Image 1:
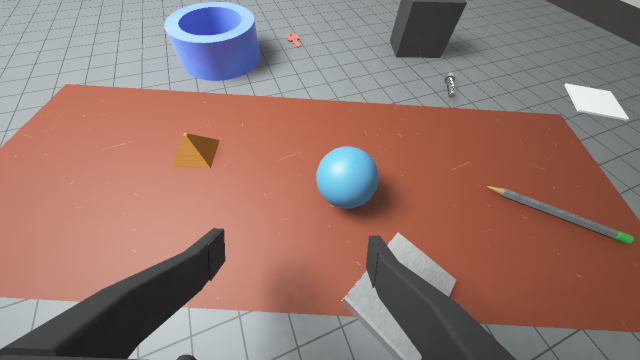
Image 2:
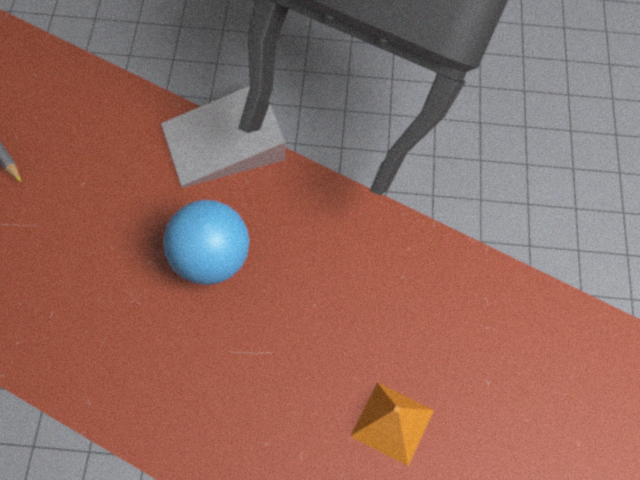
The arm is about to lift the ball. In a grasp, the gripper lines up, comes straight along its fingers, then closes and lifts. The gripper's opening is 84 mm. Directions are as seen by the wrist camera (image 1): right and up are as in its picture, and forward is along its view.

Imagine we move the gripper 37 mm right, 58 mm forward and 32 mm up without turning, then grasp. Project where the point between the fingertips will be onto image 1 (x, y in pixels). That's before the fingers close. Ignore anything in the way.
[347, 190]

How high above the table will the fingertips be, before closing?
23 mm

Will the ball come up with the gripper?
Yes.

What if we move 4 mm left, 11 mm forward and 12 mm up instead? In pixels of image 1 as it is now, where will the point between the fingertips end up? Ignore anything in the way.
[291, 224]

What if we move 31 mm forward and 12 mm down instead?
[300, 252]

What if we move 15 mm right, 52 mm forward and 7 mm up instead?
[320, 220]

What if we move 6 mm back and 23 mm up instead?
[295, 210]

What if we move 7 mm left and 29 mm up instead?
[284, 199]

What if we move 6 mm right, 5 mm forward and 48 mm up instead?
[307, 166]

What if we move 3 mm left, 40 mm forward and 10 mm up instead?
[297, 219]

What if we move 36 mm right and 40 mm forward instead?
[348, 232]
